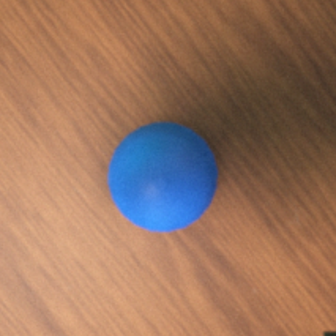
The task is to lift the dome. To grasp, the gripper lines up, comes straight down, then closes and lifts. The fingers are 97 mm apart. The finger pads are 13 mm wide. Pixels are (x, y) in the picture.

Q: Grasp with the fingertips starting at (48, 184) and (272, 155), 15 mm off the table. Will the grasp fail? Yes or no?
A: Yes
